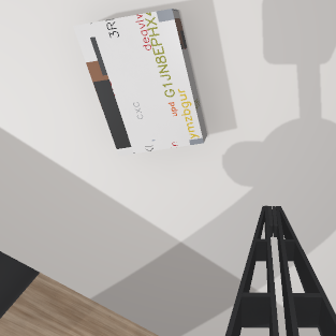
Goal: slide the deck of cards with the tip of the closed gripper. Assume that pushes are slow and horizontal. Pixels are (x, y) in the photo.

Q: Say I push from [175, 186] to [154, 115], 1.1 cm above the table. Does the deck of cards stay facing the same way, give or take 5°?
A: Yes

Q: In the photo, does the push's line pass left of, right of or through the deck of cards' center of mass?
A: Through it

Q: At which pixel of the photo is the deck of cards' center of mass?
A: [147, 86]

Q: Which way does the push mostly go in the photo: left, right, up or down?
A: up
